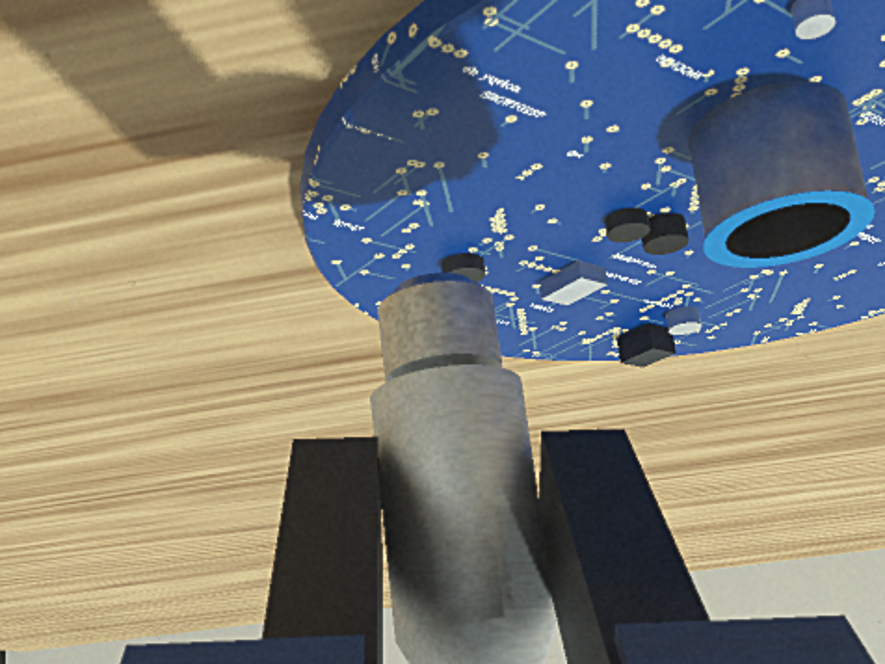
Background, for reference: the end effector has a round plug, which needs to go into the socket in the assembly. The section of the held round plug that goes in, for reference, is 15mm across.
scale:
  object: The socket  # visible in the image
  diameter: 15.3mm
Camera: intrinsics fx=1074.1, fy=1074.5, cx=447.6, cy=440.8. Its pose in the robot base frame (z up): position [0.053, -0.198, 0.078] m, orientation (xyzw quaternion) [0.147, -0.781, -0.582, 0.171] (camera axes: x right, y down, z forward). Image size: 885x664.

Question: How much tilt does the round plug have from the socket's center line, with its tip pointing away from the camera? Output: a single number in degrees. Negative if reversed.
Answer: 0
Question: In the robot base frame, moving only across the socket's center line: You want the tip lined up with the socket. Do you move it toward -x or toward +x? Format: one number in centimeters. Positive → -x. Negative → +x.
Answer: 3.82
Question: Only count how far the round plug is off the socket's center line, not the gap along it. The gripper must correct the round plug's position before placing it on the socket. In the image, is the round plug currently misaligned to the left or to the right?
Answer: To the left
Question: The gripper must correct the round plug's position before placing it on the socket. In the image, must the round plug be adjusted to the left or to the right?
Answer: To the right
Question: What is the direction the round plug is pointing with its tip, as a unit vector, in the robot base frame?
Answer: [0.02, 0.02, -1.00]
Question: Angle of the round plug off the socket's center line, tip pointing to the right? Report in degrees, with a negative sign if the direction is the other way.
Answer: -1
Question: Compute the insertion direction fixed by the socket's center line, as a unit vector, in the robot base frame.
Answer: [0.00, 0.00, -1.00]
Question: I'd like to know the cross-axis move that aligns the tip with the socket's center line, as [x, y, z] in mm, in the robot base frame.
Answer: [-38.2, -24.3, 0.0]
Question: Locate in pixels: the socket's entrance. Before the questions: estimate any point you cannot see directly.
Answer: (787, 231)
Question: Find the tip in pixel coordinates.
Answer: (433, 290)
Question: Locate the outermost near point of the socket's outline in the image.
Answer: (793, 204)
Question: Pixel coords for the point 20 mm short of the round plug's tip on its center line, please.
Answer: (451, 437)
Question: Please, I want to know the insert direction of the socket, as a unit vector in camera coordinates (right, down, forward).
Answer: [-0.10, -0.96, 0.26]
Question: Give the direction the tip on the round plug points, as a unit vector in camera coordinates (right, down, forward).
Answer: [-0.12, -0.96, 0.27]
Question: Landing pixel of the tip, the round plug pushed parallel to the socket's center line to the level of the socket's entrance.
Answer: (432, 280)
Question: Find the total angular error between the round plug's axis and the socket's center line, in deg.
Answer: 1
